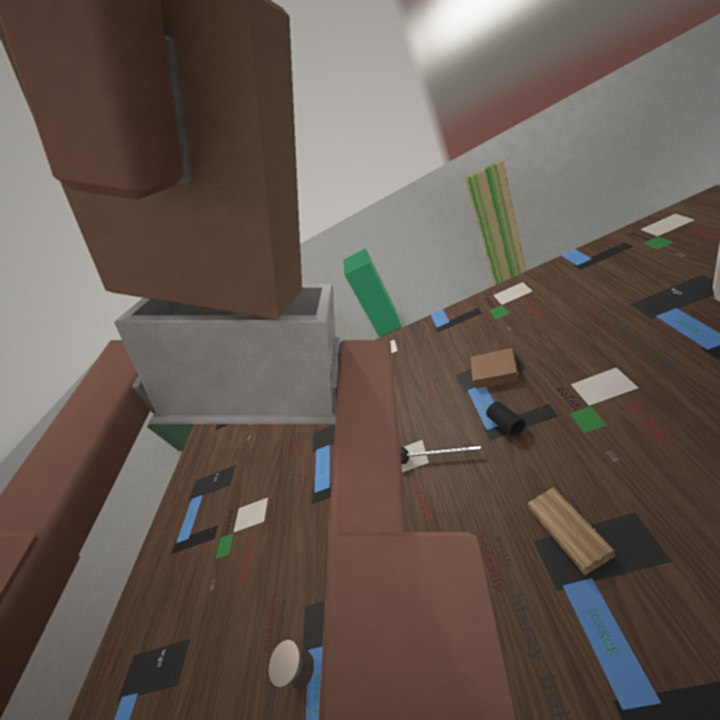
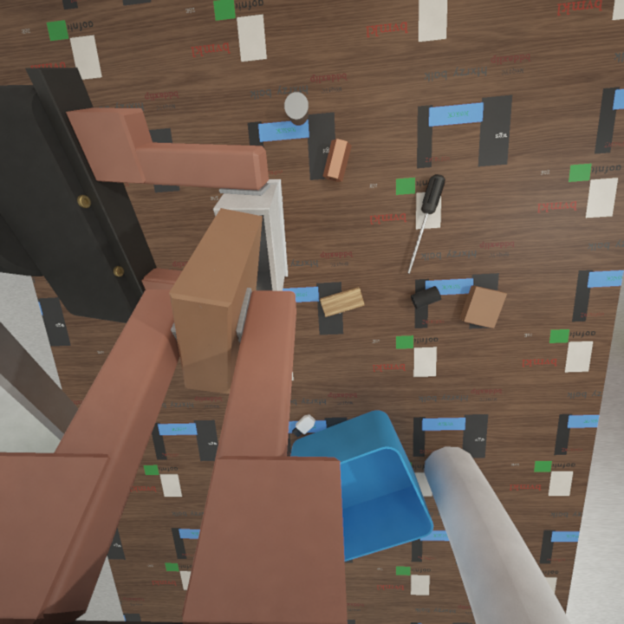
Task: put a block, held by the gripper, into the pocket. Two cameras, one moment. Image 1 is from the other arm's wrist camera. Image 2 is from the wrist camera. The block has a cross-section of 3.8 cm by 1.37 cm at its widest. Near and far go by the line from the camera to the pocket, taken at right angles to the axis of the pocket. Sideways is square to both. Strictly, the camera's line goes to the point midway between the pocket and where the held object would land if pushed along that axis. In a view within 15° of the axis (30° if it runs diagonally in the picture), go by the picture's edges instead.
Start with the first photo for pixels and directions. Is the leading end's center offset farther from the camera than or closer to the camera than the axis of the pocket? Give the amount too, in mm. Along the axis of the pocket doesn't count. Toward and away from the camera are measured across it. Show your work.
The first photo: leading end at (208, 293), pocket at (234, 300)
The second photo: leading end at (240, 258), pocket at (250, 264)
Let g be the gap along the axis, d the offset away from the first photo's camera, and s the offset to the right in the first photo
s ≈ -4.9 mm
In the first photo it looks 2.3 mm out along the axis: 0.92 g + 0.4 d + 0.01 s = 2.3
In the second photo it looks -0.7 mm out along the axis: 0.54 g - 0.61 d + 0.59 s = -0.7
Solving: g = 3.0 mm, d = -1.0 mm
Answer: 1.0 mm closer
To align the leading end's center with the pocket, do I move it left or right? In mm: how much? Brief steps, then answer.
Leading end at (208, 293), pocket at (234, 300)
Gap along the axis ≈ 3.0 mm
Pushed straight in, it lands at (211, 305)
Its miss has a component of 23.0 px left
Scale that way ≈ 4.71 px/mm
Offset = 23.0 / 4.71 = 4.9 mm
Answer: 4.9 mm right
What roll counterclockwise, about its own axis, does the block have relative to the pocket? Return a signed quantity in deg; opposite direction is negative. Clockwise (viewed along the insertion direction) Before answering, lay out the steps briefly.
Across its leading end, its midline runs from (133, 281) to (288, 305)
Matched to the pocket, that would run from (122, 288) to (292, 297)
So it's rolled about 12° clockwise
Answer: -12
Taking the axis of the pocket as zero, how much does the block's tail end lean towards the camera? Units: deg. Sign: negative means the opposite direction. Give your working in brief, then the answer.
If it were straight, the block would be seen about 68° from end-on
It's seen about 65° from end-on
Its tail end leans 68 - 65 = 3° closer to the camera, so its leading end points farther from the camera
Answer: +3
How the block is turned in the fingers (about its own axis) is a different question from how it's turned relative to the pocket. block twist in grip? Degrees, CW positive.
+11°
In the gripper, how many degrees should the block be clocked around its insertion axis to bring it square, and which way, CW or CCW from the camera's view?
11° CCW
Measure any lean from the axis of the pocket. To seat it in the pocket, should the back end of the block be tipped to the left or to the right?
left
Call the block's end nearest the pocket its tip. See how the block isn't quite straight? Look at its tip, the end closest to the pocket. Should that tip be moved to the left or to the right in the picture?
Right
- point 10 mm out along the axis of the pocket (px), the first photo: (224, 256)
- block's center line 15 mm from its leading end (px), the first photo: (192, 221)
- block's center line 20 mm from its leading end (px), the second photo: (227, 292)
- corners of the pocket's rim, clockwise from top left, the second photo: (221, 215), (263, 215), (274, 303), (240, 304)
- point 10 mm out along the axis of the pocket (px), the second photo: (246, 278)
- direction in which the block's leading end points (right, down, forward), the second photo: [0.03, -0.68, 0.73]
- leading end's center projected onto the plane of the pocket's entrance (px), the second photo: (241, 254)
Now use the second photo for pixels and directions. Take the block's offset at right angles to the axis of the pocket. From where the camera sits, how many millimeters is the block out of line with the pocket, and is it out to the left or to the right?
4.2 mm, to the left
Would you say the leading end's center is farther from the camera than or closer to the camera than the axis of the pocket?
closer
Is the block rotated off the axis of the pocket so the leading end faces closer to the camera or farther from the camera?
closer
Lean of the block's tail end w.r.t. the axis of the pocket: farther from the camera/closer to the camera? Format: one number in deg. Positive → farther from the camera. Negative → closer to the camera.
+4
